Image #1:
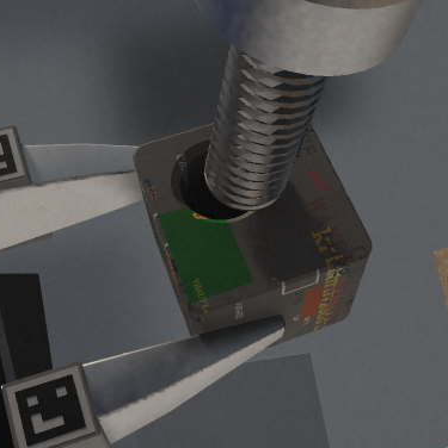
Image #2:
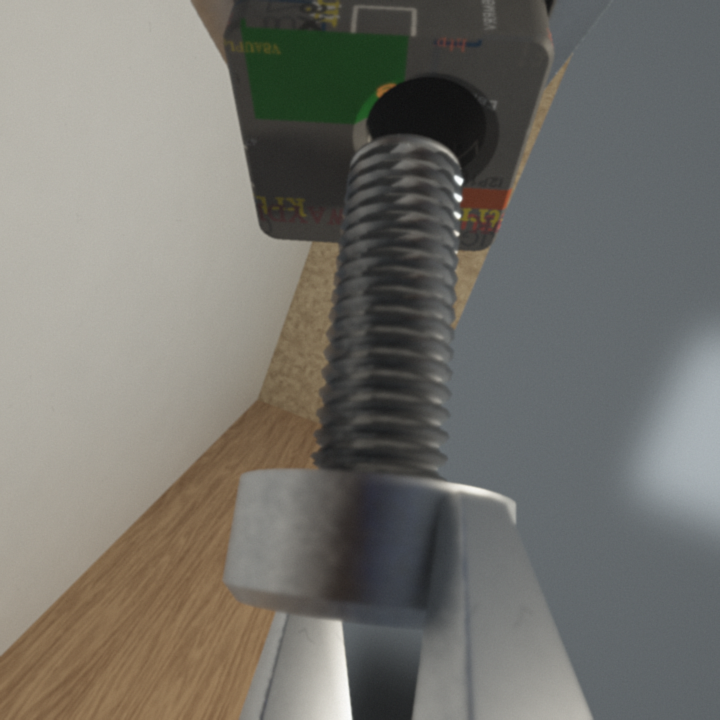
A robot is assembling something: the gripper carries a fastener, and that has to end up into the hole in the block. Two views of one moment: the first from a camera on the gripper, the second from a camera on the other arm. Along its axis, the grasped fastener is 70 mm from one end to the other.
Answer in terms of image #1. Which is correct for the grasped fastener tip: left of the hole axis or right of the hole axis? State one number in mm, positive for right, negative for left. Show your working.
Leading end at (244, 178), hole at (221, 179)
Gap along the axis ≈ 2.1 mm
Pushed straight in, it lands at (244, 182)
Its miss has a component of 22.8 px right
Scale that way ≈ 4.14 px/mm
Offset = 22.8 / 4.14 = 5.5 mm
Answer: 5.5
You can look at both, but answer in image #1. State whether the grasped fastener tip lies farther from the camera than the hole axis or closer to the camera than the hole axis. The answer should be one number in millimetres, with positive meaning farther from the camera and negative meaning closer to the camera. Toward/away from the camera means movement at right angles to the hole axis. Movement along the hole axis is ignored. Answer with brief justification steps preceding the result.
Image #1: leading end at (244, 178), hole at (221, 179)
Image #2: leading end at (404, 171), hole at (424, 140)
Let g be the gap along the axis, d the offset away from image #1's camera, and s the offset to the right in image #1
s ≈ 5.5 mm
In image #1 it looks -0.1 mm out along the axis: 0.55 g + 0.84 d - 0.03 s = -0.1
In image #2 it looks -3.4 mm across the axis (right is positive): 0.91 d - 0.41 s = -3.4
Solving: g = 2.0 mm, d = -1.3 mm
Answer: -1.3
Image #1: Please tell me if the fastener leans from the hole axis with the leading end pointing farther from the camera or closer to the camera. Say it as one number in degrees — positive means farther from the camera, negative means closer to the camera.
-1
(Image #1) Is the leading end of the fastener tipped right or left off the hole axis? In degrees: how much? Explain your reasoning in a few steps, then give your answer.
Leading end at (244, 178)
50 mm back along its center line: (294, 13)
If it were straight, that would be at (241, 16)
The difference has a component of 53.8 px right
At about 5.77 px/mm, that's 53.8 / 5.77 = 9.3 mm
Its back end leans asin(9.3 / 50) = 11° that way, so its leading end points left
Answer: left, 11°
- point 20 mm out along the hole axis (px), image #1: (217, 128)
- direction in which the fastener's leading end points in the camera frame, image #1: [-0.20, 0.45, 0.87]
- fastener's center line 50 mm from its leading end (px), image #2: (379, 457)
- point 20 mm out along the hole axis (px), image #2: (423, 229)
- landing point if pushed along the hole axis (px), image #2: (405, 163)
